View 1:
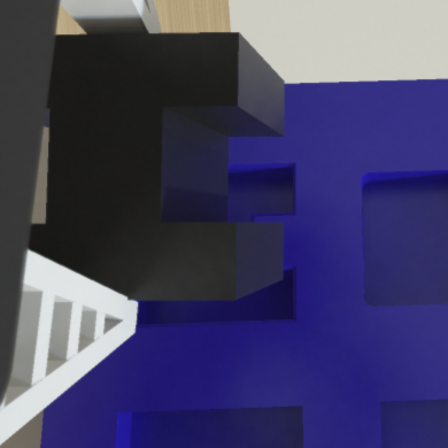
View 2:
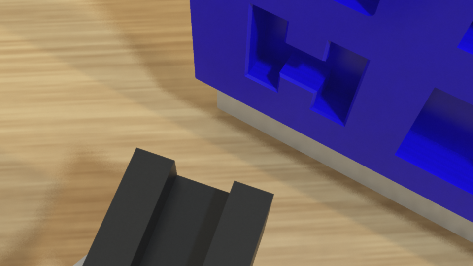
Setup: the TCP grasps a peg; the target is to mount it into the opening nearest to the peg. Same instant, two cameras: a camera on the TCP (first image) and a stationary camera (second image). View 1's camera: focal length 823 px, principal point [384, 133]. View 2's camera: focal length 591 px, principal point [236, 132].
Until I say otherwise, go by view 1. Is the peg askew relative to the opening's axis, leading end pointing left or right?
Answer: right

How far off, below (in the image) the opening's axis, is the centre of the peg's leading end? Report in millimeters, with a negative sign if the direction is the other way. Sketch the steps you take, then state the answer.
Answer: Leading end at [185, 179], opening at [215, 242]
Gap along the axis ≈ 59.4 mm
Pushed straight in, it lands at [233, 234]
Its miss has a component of 8.7 px up in the image
Scale that way ≈ 3.62 px/mm
Offset = 8.7 / 3.62 = 2.4 mm
Answer: -2.4

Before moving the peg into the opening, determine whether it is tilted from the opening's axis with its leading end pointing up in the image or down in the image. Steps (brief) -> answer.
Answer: Leading end at [185, 179]
30 mm back along its center line: [136, 170]
If it were straight, that would be at [146, 135]
The difference has a component of 34.2 px down in the image
At about 5.65 px/mm, that's 34.2 / 5.65 = 6.1 mm
Its rear end leans asin(6.1 / 30) = 12° that way, so its leading end points up in the image
Answer: up

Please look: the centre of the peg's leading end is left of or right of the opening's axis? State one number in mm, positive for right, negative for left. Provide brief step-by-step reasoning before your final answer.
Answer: Leading end at [185, 179], opening at [215, 242]
Gap along the axis ≈ 59.4 mm
Pushed straight in, it lands at [233, 234]
Its miss has a component of 18.0 px right
Scale that way ≈ 3.65 px/mm
Offset = 18.0 / 3.65 = 4.9 mm
Answer: 4.9

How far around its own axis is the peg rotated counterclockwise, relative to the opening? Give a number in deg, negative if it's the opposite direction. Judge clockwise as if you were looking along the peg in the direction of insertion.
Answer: -2

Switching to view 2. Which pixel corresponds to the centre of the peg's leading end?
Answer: [205, 194]

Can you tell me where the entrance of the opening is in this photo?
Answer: [300, 69]

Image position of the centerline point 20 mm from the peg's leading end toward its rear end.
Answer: [181, 254]

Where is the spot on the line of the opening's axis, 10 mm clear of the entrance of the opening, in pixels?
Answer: [286, 89]

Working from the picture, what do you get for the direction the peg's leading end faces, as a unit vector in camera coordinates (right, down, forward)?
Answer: [0.33, -0.86, 0.40]

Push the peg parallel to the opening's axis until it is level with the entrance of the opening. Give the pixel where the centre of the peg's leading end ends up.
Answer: [296, 58]

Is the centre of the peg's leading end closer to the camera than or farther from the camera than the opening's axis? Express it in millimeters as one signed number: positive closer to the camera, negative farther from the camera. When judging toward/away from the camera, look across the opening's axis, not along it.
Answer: 4.4
